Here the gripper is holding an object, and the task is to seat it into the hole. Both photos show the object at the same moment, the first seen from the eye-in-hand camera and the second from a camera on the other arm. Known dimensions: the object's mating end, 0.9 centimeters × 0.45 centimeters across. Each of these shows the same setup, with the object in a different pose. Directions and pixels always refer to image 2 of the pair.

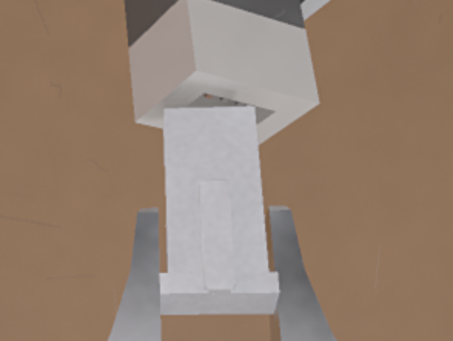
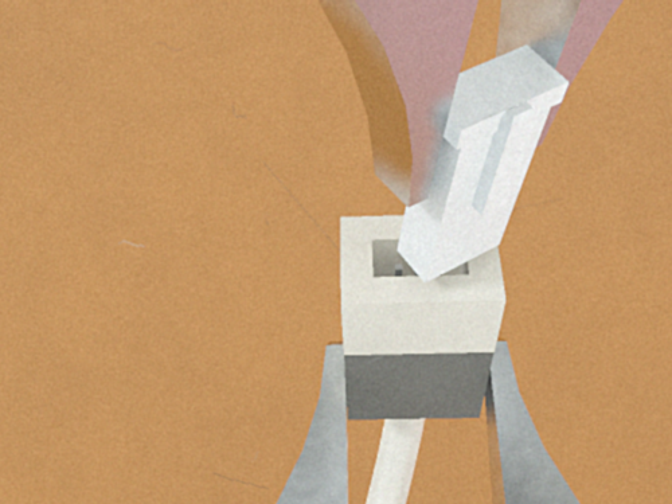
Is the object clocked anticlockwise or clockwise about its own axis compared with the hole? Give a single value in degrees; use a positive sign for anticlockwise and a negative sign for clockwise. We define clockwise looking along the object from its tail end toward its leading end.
33
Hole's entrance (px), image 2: (419, 256)

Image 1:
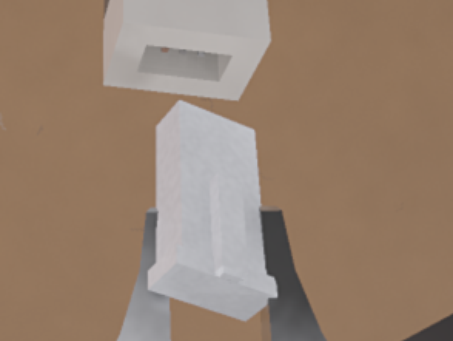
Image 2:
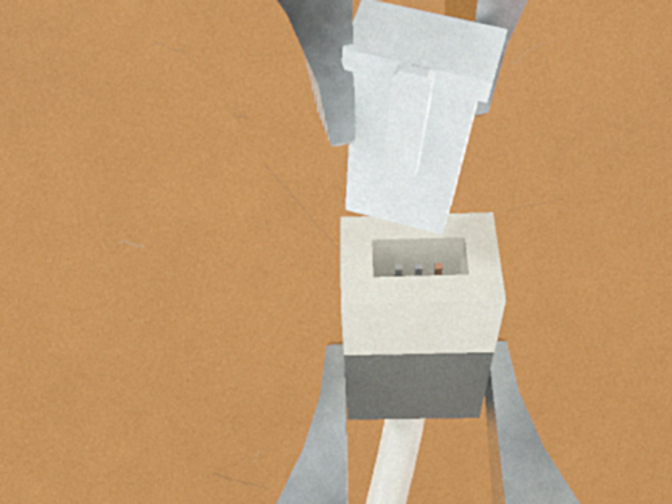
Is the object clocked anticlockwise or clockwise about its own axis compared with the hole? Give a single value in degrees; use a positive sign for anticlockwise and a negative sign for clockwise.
-17
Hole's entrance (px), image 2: (419, 256)

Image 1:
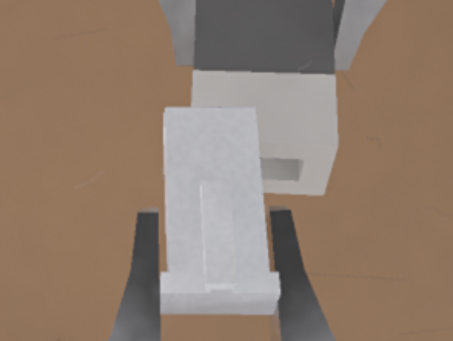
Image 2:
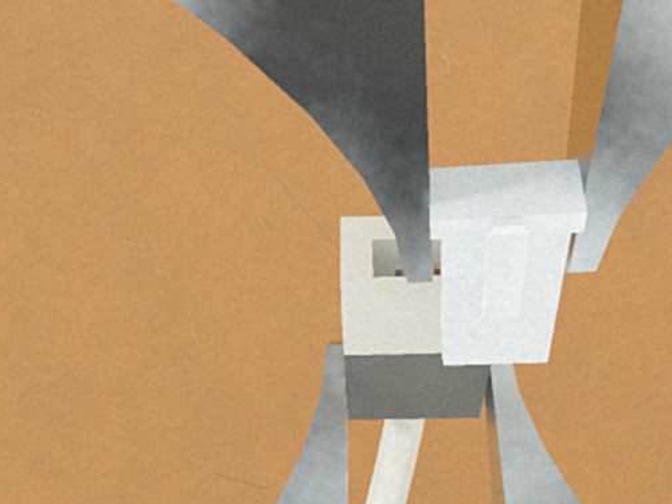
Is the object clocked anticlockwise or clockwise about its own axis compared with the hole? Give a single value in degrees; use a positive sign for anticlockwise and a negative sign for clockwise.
-2
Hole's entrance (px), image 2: (419, 256)

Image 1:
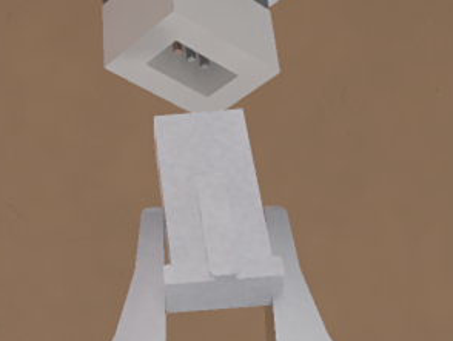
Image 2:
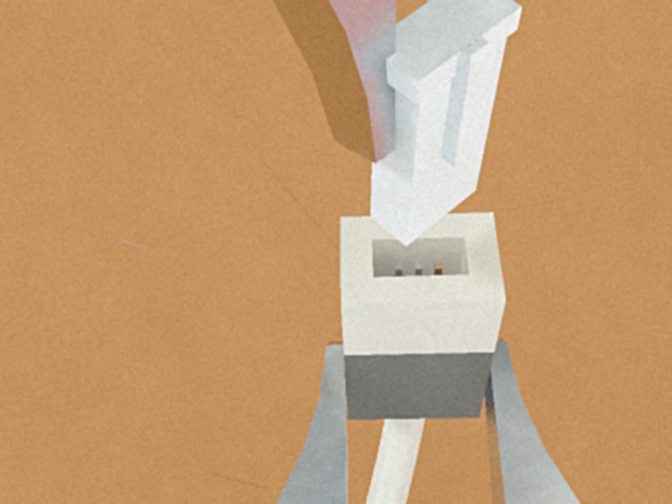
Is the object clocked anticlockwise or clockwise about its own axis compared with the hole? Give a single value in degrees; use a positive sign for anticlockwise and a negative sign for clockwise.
43
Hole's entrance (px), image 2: (419, 256)

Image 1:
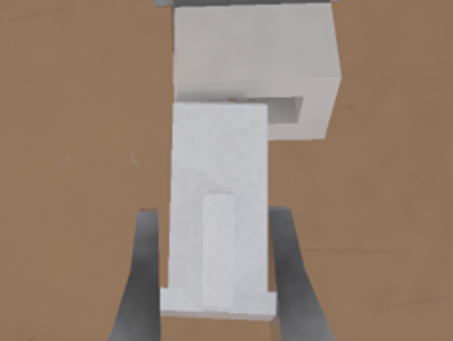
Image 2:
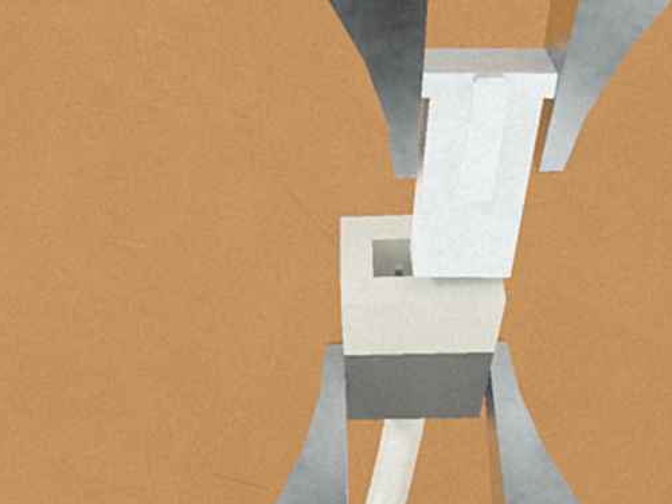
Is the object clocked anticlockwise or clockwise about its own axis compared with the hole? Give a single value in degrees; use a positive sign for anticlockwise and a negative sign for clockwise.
0
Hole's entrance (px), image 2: (419, 256)

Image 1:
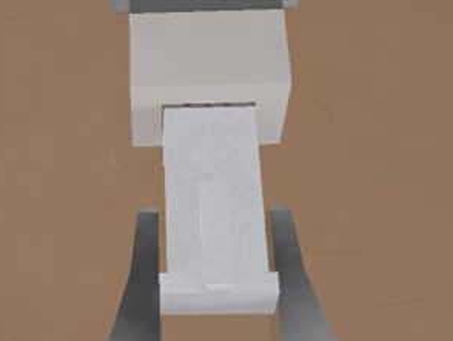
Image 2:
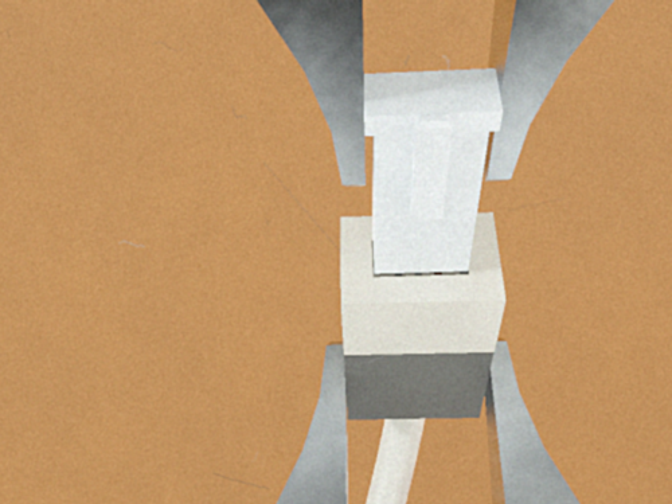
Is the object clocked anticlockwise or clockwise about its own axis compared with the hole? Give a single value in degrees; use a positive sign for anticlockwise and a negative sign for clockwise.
0
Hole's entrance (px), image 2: (419, 256)
